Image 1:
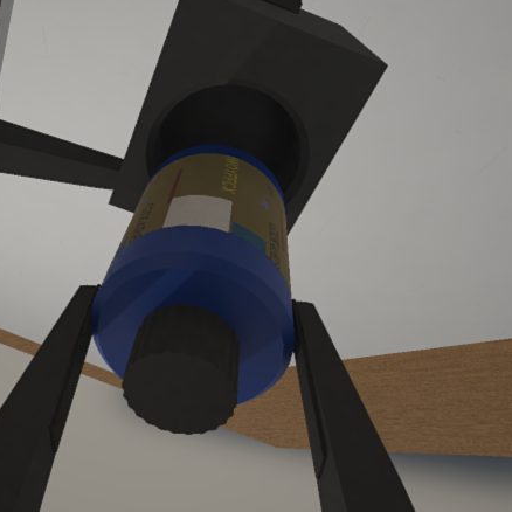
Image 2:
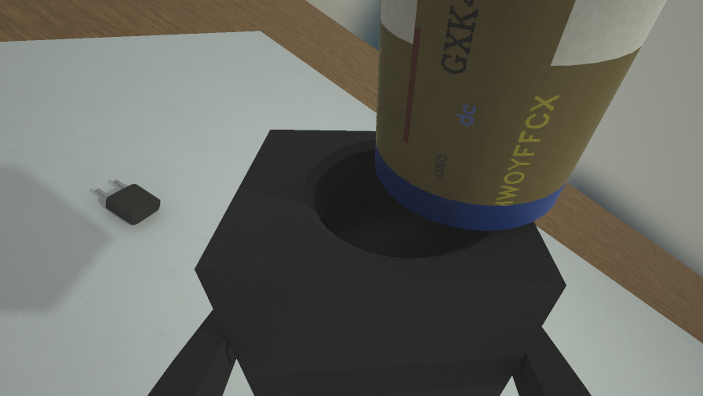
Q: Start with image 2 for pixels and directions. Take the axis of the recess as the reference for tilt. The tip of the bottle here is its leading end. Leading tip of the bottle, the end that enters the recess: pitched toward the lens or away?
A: Away
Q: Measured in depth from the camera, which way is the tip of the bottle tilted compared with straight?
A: Away from the camera
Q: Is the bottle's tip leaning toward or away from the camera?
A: It's leaning away from the camera.
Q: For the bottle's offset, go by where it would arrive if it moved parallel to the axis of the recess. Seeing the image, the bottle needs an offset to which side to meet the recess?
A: The left
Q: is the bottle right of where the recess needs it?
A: yes
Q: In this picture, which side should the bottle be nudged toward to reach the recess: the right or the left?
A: It should be nudged toward the left.
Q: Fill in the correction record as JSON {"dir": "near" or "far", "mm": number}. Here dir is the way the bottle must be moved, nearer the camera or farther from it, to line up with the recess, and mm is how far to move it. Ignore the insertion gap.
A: {"dir": "near", "mm": 4}
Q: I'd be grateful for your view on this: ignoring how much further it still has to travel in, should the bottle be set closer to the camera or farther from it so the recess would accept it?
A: closer
